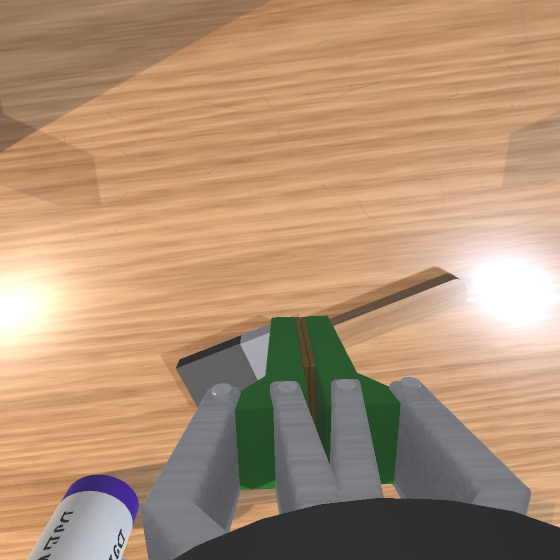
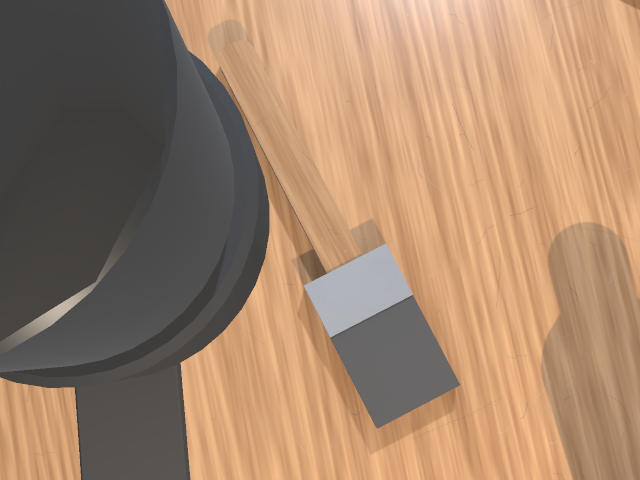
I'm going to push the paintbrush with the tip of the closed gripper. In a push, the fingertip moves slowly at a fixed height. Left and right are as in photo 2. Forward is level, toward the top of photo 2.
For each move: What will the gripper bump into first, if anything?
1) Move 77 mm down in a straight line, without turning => Nothing
